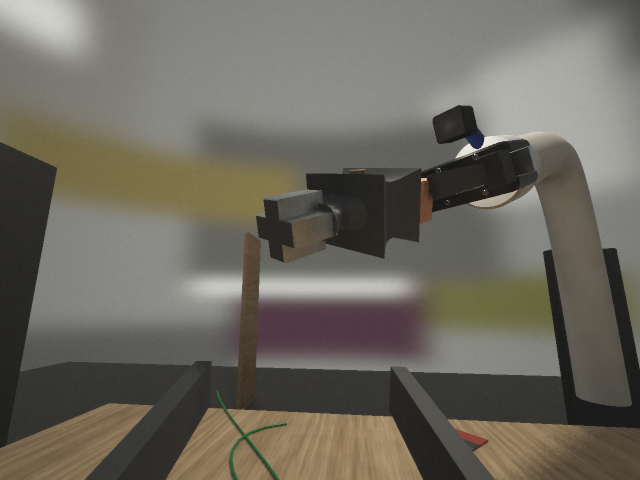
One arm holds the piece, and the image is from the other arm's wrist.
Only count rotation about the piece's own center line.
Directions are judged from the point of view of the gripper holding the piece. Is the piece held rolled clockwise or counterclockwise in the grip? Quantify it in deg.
counterclockwise, 20°
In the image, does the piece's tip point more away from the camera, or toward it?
toward
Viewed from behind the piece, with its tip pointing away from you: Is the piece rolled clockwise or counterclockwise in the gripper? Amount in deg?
counterclockwise, 20°
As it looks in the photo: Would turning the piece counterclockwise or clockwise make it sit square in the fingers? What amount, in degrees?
counterclockwise, 20°
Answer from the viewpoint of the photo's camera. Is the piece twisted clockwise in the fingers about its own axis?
yes
